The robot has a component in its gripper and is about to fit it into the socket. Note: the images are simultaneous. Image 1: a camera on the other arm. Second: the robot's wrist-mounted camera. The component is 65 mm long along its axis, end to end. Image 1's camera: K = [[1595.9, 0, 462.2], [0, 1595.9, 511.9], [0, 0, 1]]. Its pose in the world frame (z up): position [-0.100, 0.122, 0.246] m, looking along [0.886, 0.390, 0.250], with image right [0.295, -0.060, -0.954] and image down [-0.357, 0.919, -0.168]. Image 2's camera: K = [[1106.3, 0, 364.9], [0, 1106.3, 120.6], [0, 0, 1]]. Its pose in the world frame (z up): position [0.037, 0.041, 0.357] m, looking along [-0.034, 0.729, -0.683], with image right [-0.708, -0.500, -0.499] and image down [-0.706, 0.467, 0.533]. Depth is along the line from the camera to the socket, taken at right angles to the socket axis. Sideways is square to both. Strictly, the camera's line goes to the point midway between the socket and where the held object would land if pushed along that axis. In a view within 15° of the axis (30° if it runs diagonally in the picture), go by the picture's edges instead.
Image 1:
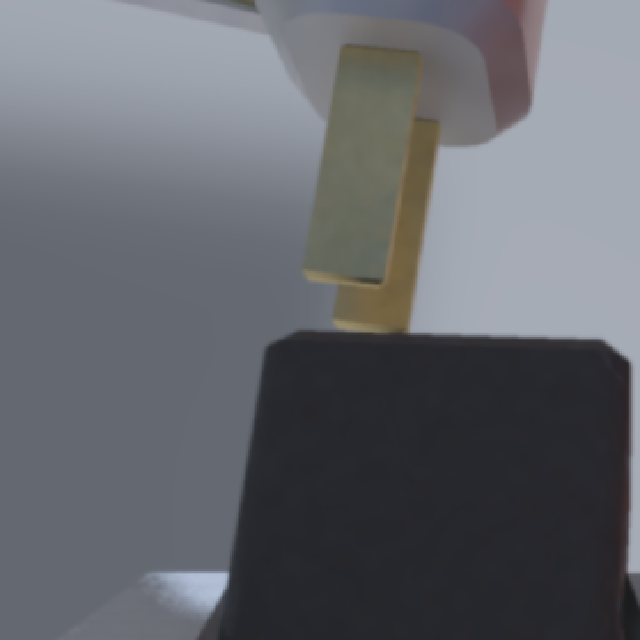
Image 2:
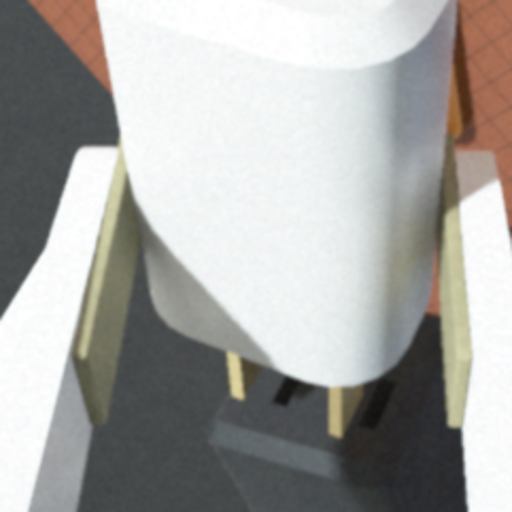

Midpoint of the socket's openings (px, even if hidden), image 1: (420, 394)
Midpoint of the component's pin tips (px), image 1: (357, 308)
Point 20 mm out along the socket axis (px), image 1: (445, 179)
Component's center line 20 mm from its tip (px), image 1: (396, 72)
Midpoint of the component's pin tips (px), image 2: (297, 397)
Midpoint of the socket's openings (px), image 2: (333, 392)
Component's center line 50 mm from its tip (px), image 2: (282, 78)
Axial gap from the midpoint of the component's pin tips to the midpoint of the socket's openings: 7 mm
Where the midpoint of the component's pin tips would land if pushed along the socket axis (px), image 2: (314, 431)
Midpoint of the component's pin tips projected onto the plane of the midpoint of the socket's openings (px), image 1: (346, 390)

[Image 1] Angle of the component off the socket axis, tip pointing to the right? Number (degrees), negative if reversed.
-2

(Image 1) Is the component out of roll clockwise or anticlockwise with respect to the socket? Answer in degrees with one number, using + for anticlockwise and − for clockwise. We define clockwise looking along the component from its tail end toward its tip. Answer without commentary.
1

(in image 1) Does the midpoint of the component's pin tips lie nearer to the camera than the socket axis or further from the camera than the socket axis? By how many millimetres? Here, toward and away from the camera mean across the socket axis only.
Further, 1 mm

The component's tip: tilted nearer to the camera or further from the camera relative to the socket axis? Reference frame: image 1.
Further

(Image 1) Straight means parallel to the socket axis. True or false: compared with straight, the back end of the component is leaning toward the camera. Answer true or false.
true

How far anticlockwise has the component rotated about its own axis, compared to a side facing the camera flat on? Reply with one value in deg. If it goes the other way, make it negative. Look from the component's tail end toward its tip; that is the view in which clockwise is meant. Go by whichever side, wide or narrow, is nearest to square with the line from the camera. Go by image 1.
-12

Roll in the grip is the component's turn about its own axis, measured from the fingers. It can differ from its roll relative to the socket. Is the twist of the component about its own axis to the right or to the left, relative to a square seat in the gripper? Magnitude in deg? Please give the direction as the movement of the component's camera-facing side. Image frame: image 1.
Left, 23 degrees

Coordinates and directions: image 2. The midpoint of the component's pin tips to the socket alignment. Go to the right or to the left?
Right

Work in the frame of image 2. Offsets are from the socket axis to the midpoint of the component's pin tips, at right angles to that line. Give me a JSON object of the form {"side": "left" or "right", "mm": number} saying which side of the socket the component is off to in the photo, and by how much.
{"side": "left", "mm": 4}
